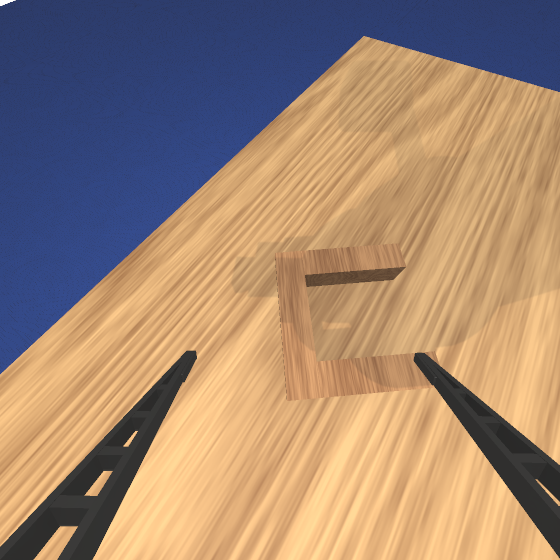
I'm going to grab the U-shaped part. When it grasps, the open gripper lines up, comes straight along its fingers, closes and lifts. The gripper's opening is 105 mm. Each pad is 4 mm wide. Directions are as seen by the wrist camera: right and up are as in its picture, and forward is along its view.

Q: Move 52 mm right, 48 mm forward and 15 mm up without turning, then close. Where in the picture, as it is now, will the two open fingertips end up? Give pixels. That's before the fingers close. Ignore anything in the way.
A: [296, 311] and [451, 312]

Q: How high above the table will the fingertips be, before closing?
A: 8 mm

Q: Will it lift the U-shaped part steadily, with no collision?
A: No.
